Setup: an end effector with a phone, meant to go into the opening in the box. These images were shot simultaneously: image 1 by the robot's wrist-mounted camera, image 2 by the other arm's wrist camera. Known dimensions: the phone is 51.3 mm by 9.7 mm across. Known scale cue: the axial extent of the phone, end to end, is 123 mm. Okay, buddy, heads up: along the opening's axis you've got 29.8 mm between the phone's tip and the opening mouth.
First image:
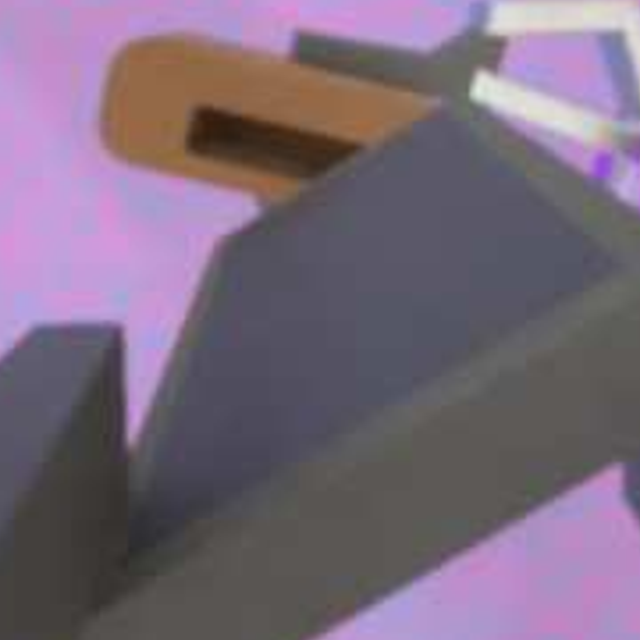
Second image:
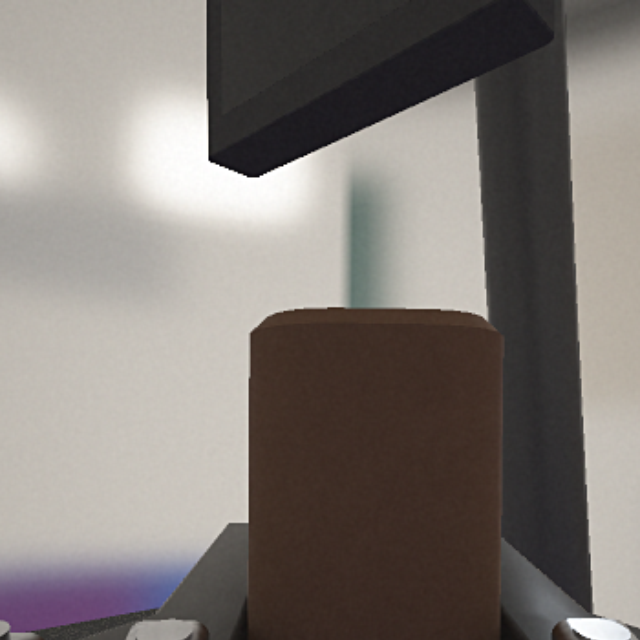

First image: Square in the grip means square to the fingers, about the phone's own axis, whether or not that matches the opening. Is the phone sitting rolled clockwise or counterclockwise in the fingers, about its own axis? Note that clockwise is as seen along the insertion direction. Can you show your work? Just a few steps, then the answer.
Across its tip, its midline runs from x=226, y=266 to x=477, y=113
Square in the fingers, that would run from x=203, y=191 to x=497, y=189
So it's rolled about 31° counterclockwise
Answer: Counterclockwise
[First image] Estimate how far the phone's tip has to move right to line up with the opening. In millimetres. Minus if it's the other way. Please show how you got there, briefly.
Tip at x=350, y=190, opening at x=315, y=158
Gap along the axis ≈ 29.8 mm
Pushed straight in, it lands at x=347, y=166
Its miss has a component of 32.1 px right
Scale that way ≈ 5.0 px/mm
Offset = 32.1 / 5.0 = 6.4 mm
Answer: -6.4
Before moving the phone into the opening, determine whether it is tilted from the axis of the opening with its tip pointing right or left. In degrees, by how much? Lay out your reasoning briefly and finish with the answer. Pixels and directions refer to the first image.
Tip at x=350, y=190
50 mm back along its center line: x=362, y=255
If it were straight, that would be at x=360, y=252
The difference has a component of 2.5 px right
At about 7.69 px/mm, that's 2.5 / 7.69 = 0.3 mm
Its tail end leans asin(0.3 / 50) = 0° that way
Answer: 0°
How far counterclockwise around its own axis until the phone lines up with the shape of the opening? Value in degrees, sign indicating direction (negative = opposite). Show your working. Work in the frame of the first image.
Across its tip, its midline runs from x=226, y=266 to x=477, y=113
Matched to the opening, that would run from x=206, y=155 to x=492, y=224
So it's rolled about 46° counterclockwise
Answer: -46
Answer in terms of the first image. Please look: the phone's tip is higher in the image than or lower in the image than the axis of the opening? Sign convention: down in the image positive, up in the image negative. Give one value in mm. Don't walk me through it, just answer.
+1.5
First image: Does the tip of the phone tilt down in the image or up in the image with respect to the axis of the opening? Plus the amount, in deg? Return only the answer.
Up, 1°
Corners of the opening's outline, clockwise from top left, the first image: x=193, y=102, x=447, y=164, x=434, y=214, x=181, y=153
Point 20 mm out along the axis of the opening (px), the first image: x=314, y=173
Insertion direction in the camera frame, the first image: [-0.03, -0.15, 0.99]
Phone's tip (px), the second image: x=348, y=111
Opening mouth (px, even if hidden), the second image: x=344, y=349
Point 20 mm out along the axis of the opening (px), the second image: x=345, y=207
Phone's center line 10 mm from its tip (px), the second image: x=348, y=32
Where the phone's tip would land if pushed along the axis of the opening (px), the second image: x=346, y=342
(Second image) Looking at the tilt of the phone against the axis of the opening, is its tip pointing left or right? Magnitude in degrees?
0°
